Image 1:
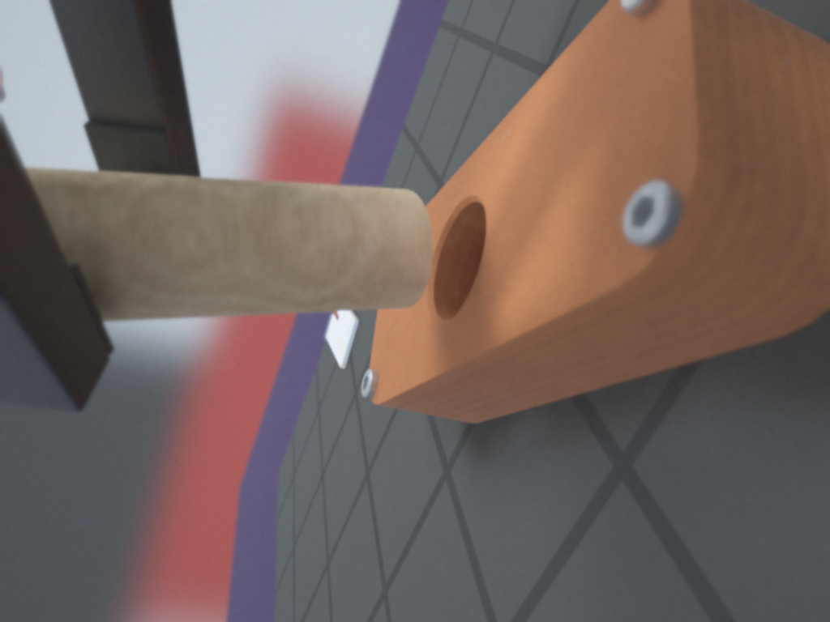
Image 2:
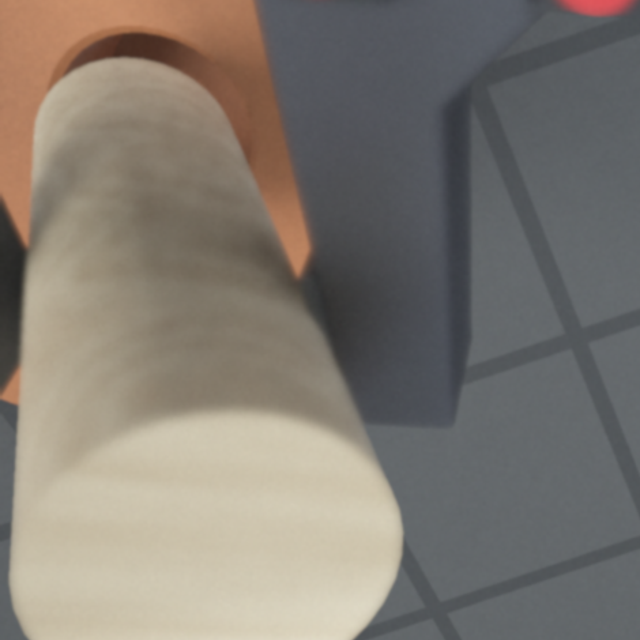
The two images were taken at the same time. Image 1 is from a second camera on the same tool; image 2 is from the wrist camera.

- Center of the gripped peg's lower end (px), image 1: (403, 249)
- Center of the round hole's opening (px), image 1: (454, 259)
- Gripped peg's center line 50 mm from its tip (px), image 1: (78, 247)
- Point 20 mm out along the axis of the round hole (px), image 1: (349, 229)
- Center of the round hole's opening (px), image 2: (154, 128)
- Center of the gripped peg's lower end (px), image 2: (140, 150)
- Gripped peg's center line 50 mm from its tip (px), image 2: (177, 337)
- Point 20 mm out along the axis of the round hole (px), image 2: (100, 175)
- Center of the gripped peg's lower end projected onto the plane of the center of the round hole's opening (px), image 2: (165, 128)
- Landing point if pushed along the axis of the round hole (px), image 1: (455, 264)
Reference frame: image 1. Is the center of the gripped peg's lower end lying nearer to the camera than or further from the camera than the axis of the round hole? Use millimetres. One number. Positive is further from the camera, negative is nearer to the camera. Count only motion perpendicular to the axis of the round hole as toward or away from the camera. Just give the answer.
-0.9
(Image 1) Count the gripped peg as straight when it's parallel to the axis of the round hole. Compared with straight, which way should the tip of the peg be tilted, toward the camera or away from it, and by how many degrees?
Toward the camera, 12.9°
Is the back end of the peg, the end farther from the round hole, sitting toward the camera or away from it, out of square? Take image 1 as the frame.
Toward the camera
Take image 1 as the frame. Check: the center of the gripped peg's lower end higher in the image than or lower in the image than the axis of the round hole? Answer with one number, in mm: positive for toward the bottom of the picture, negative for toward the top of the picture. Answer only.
0.8
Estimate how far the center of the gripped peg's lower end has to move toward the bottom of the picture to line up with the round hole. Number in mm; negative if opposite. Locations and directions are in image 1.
-0.8
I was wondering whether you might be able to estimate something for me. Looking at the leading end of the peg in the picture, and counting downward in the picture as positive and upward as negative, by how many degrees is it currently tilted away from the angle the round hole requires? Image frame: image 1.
-13.6°
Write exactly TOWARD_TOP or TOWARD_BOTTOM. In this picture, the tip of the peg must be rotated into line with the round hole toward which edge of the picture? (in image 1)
TOWARD_BOTTOM
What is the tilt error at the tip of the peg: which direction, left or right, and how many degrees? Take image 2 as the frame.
Left, 18.4°
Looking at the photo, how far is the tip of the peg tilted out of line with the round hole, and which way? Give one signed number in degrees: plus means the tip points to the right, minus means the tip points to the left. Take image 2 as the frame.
-18.4°
